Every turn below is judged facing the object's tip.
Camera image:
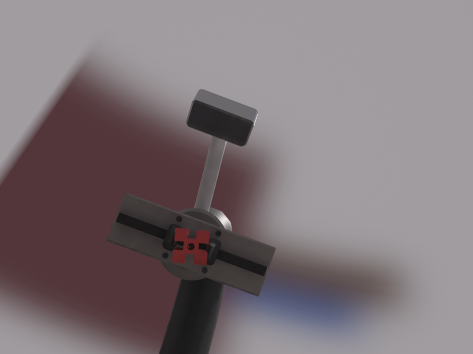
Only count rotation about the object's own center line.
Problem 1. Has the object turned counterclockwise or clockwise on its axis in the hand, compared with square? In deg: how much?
Counterclockwise, 14.8°
